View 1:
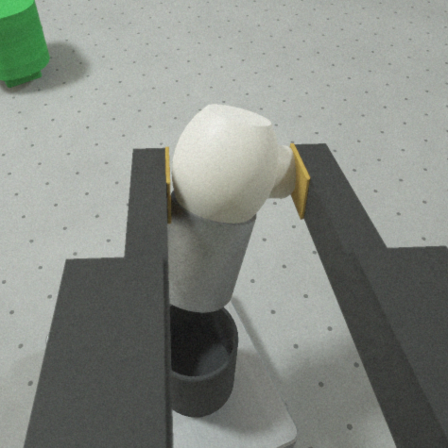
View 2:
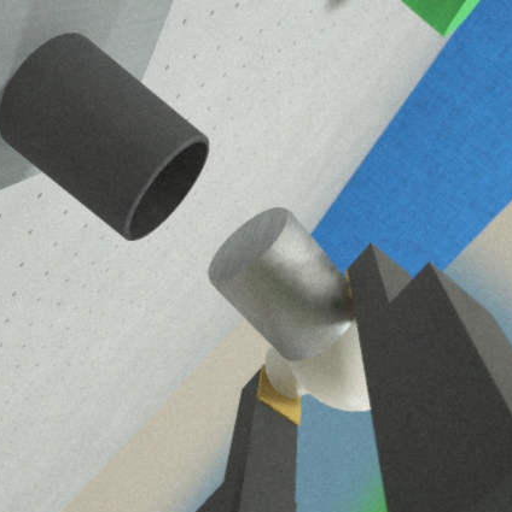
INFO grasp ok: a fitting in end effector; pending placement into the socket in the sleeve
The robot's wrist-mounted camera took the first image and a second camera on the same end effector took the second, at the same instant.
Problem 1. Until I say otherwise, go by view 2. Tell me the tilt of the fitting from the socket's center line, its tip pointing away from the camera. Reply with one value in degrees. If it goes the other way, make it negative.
-29

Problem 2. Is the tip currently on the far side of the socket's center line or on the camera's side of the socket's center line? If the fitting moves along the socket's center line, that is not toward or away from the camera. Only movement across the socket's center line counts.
Far side

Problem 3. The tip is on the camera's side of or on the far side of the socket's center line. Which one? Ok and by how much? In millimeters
Far side, 5.4 mm

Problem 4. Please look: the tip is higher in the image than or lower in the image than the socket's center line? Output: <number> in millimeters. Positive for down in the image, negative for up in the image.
-1.8

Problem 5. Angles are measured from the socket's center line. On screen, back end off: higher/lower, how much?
Lower, 8°

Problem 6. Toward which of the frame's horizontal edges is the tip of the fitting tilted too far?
Toward the top edge
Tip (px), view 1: (190, 287)
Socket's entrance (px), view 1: (193, 335)
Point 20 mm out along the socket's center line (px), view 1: (192, 303)
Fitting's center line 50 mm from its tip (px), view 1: (236, 121)
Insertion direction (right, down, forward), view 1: [0.03, 0.69, 0.72]
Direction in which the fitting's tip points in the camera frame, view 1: [-0.23, 0.92, 0.33]
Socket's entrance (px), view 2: (169, 190)
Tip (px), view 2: (246, 243)
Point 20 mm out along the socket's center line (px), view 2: (244, 252)
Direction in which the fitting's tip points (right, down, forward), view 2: [-0.58, -0.61, -0.53]
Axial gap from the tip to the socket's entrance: 18.5 mm
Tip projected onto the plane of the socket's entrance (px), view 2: (180, 188)
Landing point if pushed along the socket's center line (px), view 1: (191, 318)
